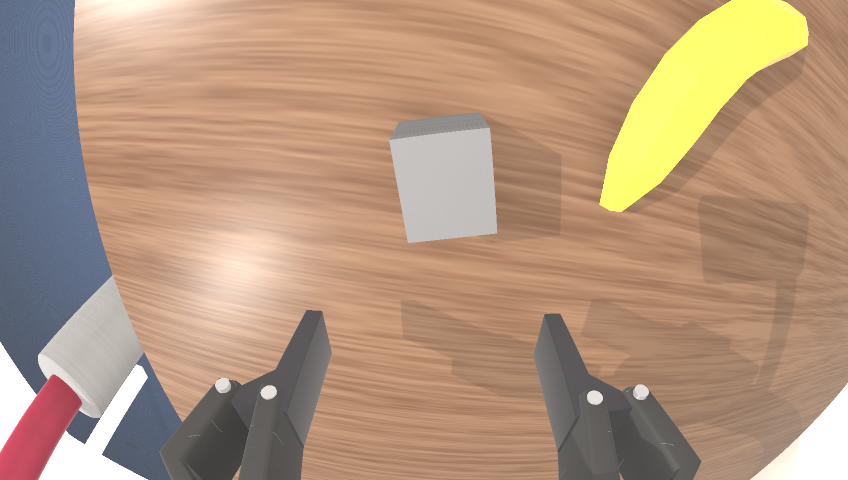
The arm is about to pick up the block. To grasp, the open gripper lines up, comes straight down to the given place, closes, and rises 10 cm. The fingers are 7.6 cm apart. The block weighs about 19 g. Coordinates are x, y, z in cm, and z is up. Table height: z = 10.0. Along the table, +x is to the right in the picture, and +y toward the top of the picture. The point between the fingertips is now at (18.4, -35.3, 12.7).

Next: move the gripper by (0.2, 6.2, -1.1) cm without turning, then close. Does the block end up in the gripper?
Yes
